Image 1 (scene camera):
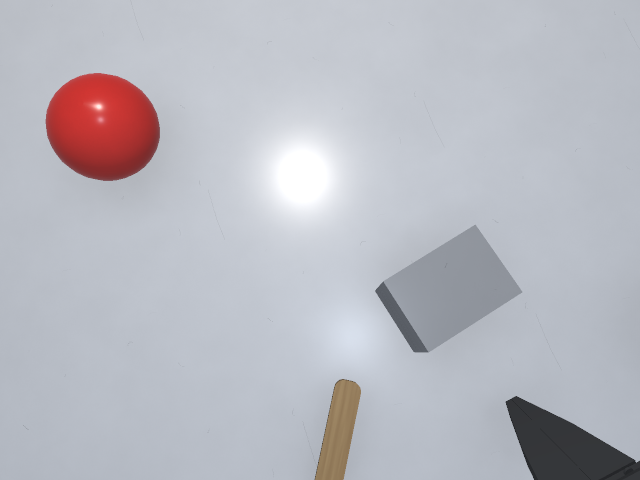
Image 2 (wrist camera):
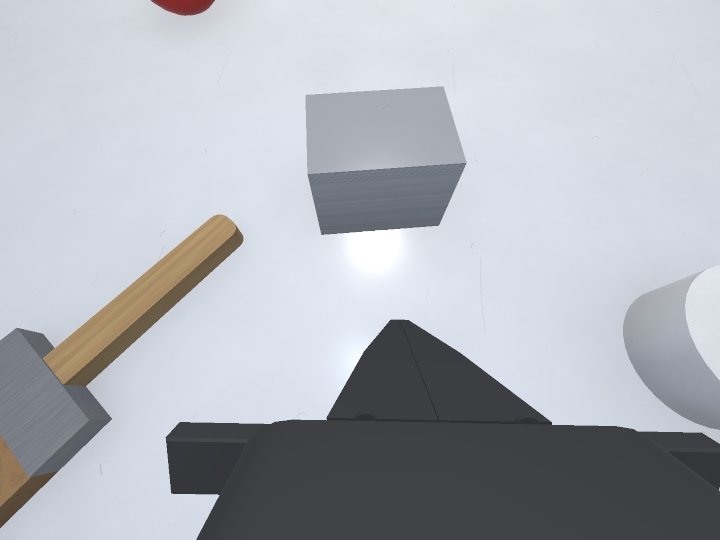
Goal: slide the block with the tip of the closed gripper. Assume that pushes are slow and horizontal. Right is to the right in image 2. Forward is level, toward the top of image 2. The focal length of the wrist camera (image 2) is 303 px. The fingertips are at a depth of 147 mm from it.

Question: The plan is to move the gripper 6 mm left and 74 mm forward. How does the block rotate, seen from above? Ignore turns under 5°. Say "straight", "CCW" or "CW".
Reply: straight

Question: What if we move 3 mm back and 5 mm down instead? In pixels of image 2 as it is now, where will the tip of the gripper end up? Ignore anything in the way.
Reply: (397, 341)

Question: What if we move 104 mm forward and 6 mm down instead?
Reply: (389, 174)

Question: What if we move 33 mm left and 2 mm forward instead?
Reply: (331, 328)
